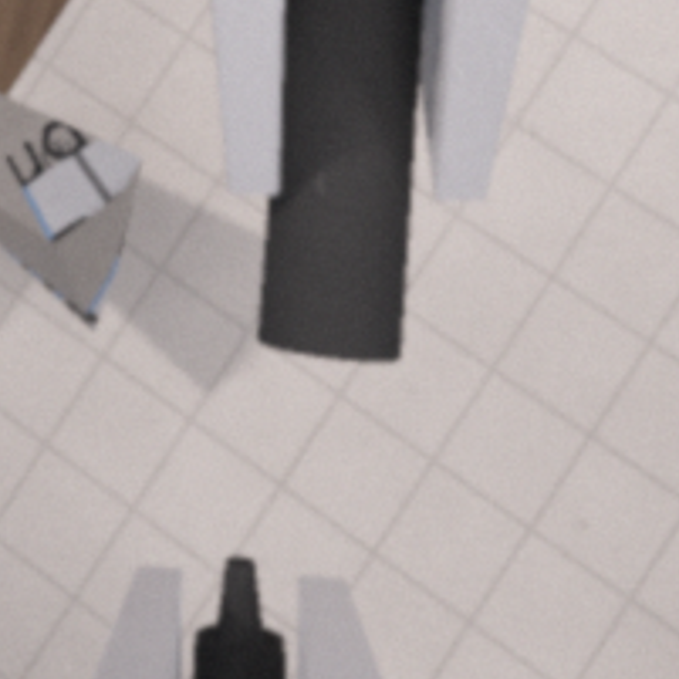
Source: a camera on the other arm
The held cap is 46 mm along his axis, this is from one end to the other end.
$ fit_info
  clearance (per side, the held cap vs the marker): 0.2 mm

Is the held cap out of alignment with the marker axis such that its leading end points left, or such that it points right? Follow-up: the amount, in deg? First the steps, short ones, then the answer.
Leading end at (328, 351)
30 mm back along its center line: (353, 6)
If it were straight, that would be at (329, 4)
The difference has a component of 24.7 px right
At about 11.43 px/mm, that's 24.7 / 11.43 = 2.2 mm
Its tail end leans asin(2.2 / 30) = 4° that way, so its leading end points left
Answer: 4 deg left
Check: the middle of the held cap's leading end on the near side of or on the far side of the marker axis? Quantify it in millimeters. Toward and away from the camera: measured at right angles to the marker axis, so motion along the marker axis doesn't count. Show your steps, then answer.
Leading end at (328, 351), marker at (240, 560)
Gap along the axis ≈ 20.1 mm
Pushed straight on, it lands at (327, 593)
Its miss has a component of 26.5 px to the near side
Scale that way ≈ 3.61 px/mm
Offset = 26.5 / 3.61 = 7.3 mm
Answer: 7.3 mm to the near side
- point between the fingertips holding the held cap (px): (350, 119)
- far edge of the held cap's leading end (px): (326, 343)
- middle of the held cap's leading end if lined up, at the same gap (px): (242, 332)
